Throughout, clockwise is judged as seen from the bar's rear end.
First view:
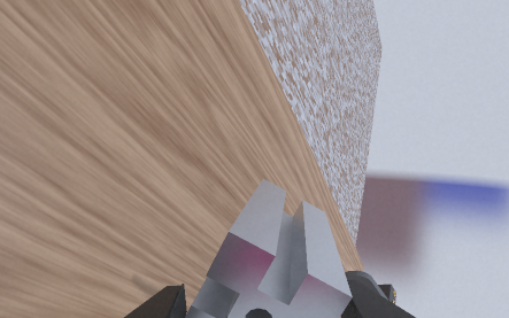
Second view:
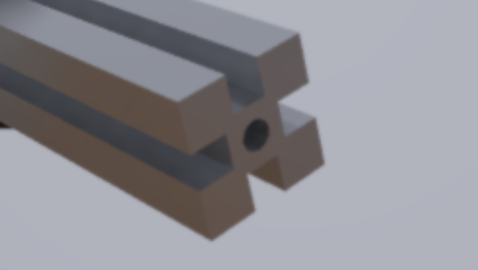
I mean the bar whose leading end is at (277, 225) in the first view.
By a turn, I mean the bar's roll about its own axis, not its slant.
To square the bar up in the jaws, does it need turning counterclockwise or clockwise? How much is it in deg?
counterclockwise, 29 degrees
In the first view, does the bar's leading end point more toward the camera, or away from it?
away
